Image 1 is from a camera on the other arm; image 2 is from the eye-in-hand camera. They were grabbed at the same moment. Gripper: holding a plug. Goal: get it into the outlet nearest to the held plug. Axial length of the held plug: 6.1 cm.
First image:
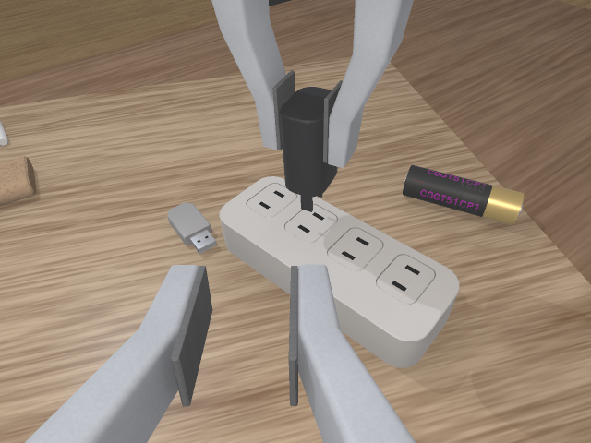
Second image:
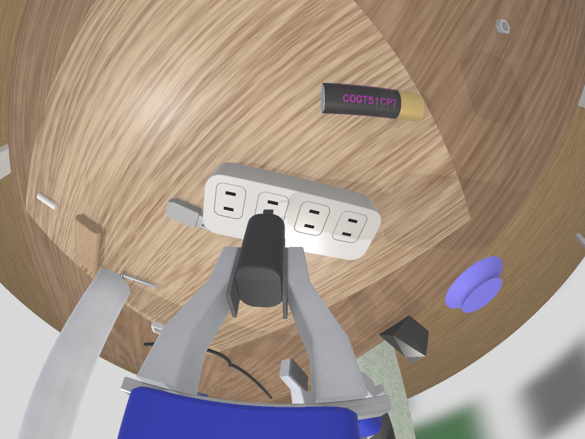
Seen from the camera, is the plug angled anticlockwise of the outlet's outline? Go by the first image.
Yes
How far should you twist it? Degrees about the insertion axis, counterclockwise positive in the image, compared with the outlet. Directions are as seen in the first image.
-15
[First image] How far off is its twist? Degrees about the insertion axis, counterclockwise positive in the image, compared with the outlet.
+15
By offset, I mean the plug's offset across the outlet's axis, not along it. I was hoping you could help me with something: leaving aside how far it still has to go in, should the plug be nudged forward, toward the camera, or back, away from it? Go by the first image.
forward
